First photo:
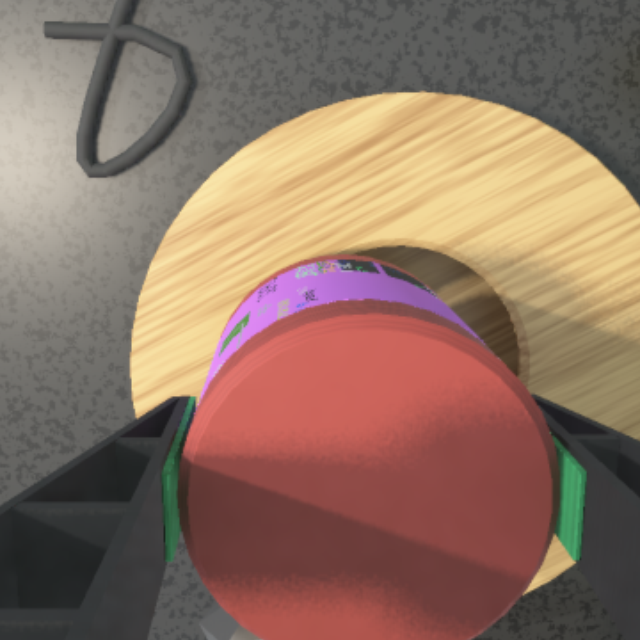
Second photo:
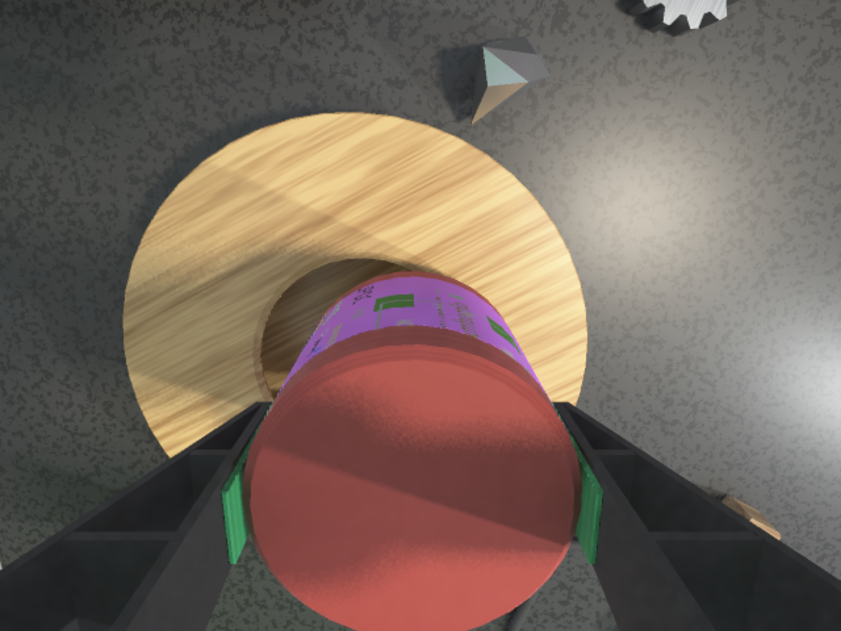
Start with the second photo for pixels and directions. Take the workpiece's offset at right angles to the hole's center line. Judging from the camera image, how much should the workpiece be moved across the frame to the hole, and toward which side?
14.7 mm toward the left
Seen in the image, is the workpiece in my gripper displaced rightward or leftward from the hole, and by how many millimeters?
Rightward, 14.7 mm
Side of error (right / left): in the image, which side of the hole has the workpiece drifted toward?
Right
